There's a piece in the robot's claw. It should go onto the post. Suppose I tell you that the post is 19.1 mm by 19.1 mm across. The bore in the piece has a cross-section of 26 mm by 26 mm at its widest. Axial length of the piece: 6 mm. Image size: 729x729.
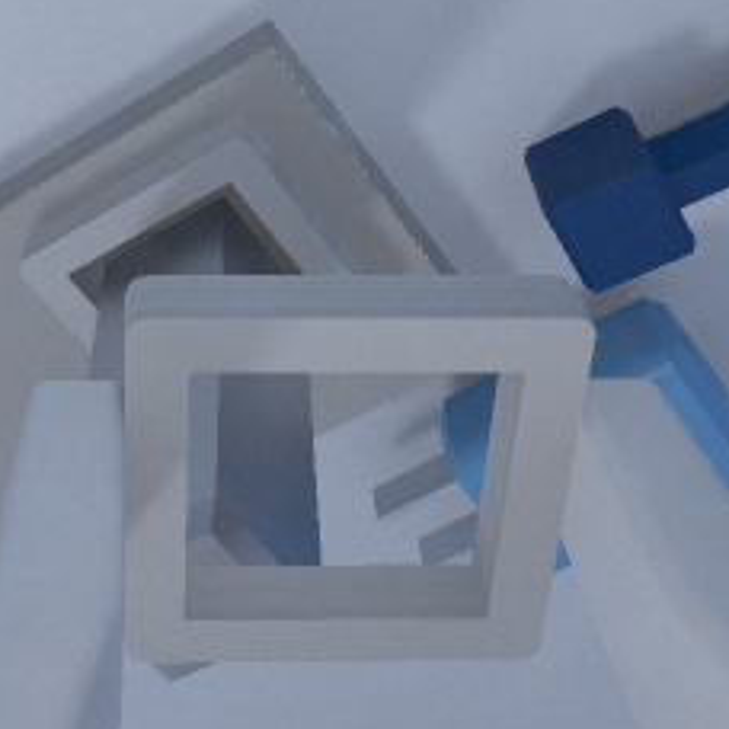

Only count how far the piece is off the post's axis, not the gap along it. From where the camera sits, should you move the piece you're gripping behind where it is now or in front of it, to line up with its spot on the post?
Behind

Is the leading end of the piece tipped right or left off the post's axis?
left

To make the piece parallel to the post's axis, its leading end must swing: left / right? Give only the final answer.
right

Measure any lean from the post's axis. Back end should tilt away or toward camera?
away
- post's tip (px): [190, 610]
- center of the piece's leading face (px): [336, 451]
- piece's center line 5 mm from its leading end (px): [344, 492]
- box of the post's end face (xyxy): [82, 532, 297, 681]
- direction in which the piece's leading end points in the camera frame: [-0.02, -0.42, 0.91]
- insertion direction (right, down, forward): [0.05, -0.46, 0.88]
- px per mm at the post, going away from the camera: 7.2
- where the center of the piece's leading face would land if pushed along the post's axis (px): [333, 415]
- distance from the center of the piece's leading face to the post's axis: 28 mm
